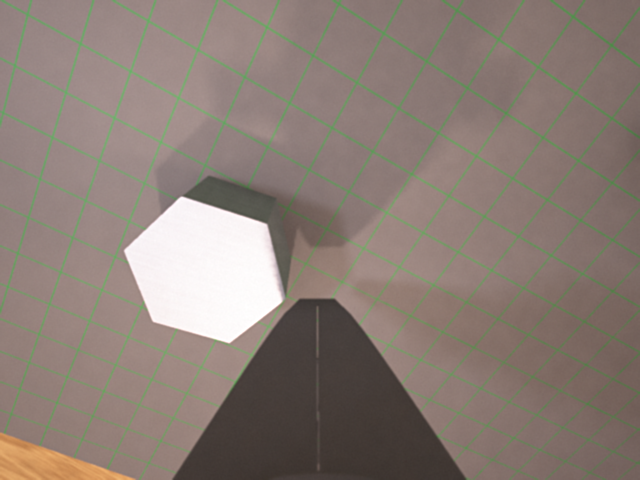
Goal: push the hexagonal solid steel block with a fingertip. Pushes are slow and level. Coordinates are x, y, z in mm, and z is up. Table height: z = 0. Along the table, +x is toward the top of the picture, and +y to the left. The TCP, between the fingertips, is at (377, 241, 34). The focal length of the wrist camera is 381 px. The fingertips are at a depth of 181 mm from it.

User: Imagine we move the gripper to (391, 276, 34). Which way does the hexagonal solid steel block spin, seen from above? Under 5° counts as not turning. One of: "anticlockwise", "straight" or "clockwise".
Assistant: straight

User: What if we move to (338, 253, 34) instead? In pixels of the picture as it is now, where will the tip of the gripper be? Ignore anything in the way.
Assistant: (294, 371)

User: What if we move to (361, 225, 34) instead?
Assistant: (349, 332)

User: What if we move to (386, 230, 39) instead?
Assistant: (341, 293)

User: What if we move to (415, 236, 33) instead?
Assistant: (329, 229)
